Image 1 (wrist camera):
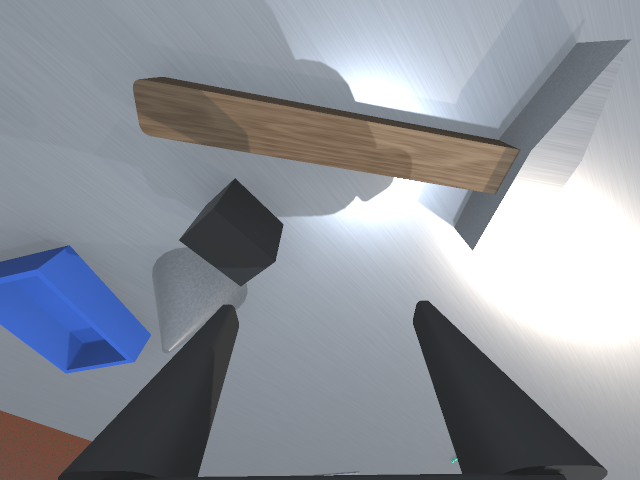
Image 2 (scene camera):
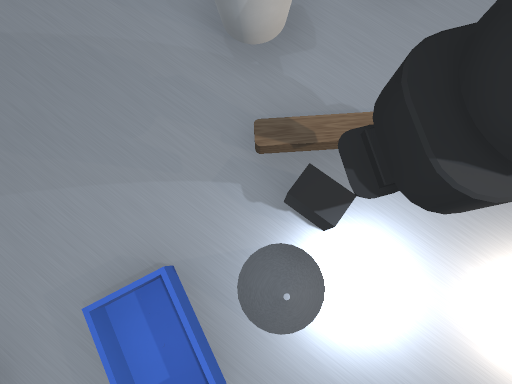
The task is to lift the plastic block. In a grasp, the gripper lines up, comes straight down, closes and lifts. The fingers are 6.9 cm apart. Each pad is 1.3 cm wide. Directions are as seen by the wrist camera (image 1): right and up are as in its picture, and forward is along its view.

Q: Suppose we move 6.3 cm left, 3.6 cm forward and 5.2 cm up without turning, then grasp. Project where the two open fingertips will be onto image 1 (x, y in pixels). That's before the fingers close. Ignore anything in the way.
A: (135, 196) and (267, 192)

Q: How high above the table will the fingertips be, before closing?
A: 1.6 cm

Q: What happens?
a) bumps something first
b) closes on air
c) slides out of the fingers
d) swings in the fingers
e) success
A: c
